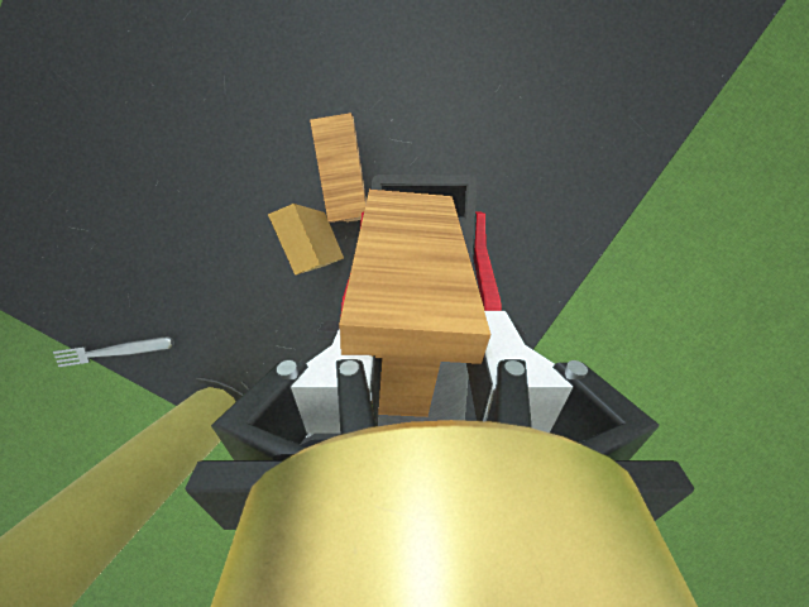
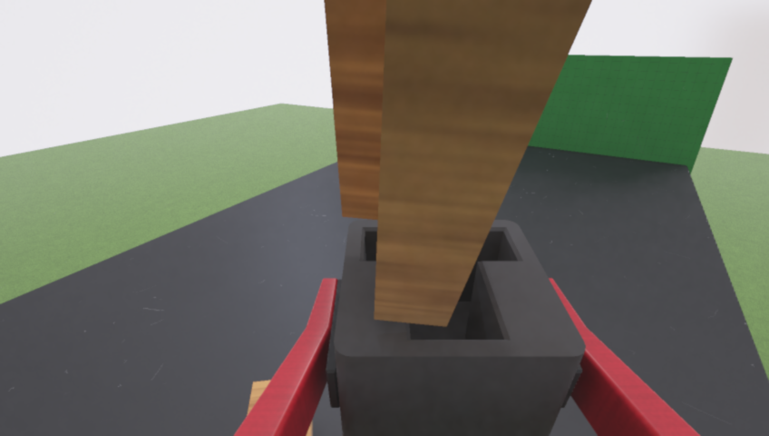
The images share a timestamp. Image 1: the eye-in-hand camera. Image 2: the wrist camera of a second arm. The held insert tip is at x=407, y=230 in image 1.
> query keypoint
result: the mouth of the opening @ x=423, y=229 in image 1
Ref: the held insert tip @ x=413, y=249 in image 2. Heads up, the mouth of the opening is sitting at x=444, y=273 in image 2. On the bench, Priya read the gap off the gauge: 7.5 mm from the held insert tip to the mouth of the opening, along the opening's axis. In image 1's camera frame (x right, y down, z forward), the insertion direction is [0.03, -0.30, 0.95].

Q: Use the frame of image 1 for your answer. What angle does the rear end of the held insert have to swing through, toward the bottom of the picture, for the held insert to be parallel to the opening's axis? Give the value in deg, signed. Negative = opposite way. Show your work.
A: Tip at x=407, y=230
50 mm back along its center line: x=407, y=292
If it were straight, that would be at x=403, y=243
The difference has a component of 51.2 px toward the bottom of the picture
At about 2.76 px/mm, that's 51.2 / 2.76 = 18.6 mm
Its rear end leans asin(18.6 / 50) = 22° that way, so its tip points toward the top of the picture
=> -22
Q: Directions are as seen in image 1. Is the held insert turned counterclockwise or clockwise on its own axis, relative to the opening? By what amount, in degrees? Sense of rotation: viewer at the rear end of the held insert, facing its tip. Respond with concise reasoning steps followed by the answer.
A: Across its tip, its midline runs from x=368, y=227 to x=445, y=233
Matched to the opening, that would run from x=368, y=230 to x=445, y=230
So it's rolled about 5° clockwise
=> clockwise, 5 deg
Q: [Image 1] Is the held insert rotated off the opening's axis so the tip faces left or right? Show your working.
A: Tip at x=407, y=230
50 mm back along its center line: x=407, y=292
If it were straight, that would be at x=403, y=243
The difference has a component of 3.7 px right
At about 2.8 px/mm, that's 3.7 / 2.8 = 1.3 mm
Its rear end leans asin(1.3 / 50) = 1° that way, so its tip points left
=> left
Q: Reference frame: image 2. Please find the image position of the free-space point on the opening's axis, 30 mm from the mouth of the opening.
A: x=456, y=162
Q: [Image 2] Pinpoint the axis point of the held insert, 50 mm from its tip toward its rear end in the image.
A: x=449, y=55
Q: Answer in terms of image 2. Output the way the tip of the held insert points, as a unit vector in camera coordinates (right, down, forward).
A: [-0.03, 0.58, 0.81]
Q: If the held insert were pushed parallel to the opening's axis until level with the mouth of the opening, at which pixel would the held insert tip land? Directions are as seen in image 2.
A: x=412, y=273
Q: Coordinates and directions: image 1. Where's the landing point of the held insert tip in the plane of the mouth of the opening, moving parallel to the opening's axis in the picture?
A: x=407, y=229
